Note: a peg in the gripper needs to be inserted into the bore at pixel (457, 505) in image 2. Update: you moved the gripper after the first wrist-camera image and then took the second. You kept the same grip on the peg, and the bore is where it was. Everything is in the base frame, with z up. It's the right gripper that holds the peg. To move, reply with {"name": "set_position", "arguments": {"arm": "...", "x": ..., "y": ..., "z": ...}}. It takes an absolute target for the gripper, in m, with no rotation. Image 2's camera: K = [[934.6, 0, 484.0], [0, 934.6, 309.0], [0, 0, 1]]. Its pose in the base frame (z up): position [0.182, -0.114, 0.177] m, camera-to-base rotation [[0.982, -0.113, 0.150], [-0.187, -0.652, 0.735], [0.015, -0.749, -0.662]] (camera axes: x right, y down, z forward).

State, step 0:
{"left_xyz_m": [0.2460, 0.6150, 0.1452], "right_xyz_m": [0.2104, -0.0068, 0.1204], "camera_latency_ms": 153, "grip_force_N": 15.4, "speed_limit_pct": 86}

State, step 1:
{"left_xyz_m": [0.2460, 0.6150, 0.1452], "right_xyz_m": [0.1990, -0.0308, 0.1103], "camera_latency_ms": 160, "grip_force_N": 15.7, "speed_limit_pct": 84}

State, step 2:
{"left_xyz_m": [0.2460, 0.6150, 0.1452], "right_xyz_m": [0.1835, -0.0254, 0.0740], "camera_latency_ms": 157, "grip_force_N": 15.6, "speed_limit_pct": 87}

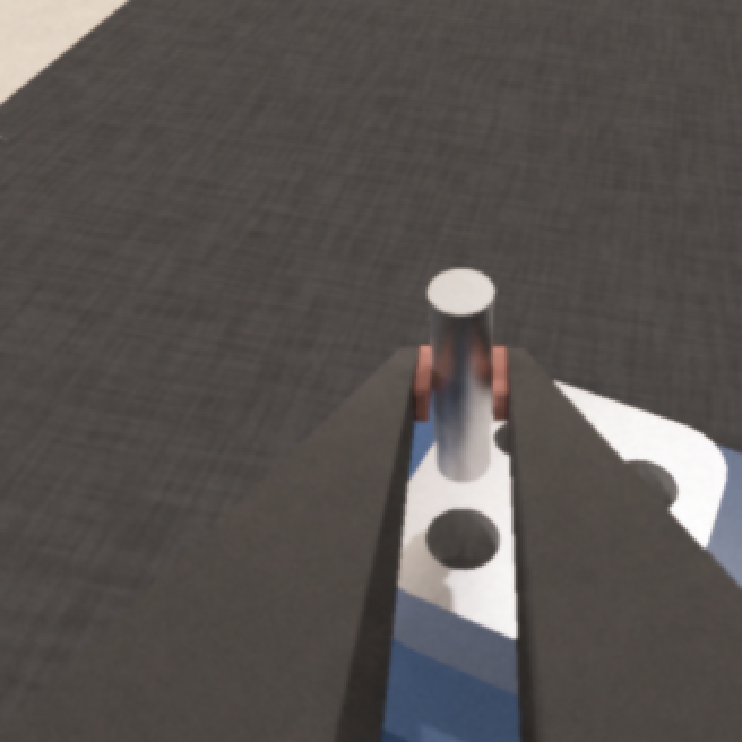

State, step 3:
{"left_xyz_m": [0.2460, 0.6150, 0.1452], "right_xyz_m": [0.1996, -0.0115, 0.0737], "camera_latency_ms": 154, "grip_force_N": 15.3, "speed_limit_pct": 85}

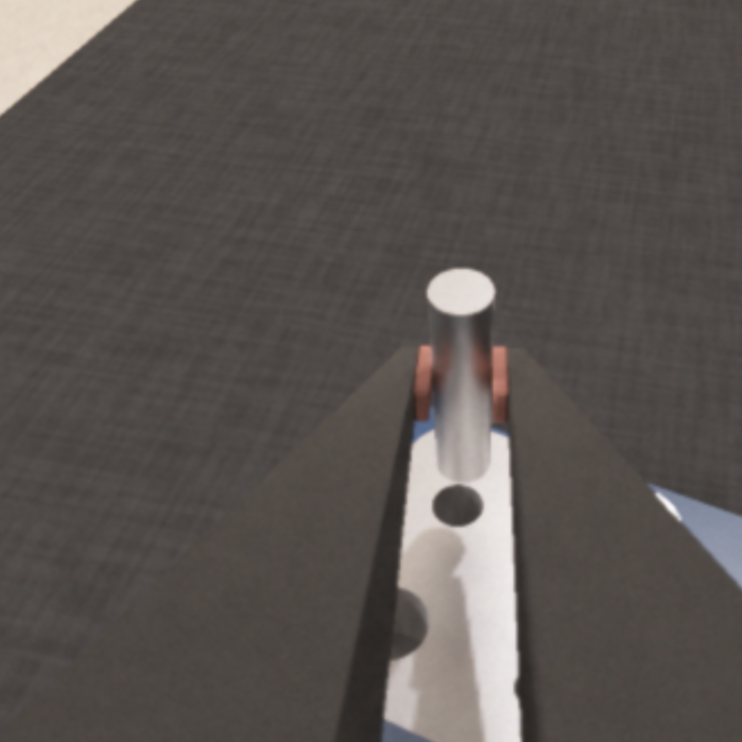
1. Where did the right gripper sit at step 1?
[0.1990, -0.0308, 0.1103]

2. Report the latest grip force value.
15.3 N

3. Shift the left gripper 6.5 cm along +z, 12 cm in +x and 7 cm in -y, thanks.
{"name": "set_position", "arguments": {"arm": "left", "x": 0.3660, "y": 0.5450, "z": 0.2102}}
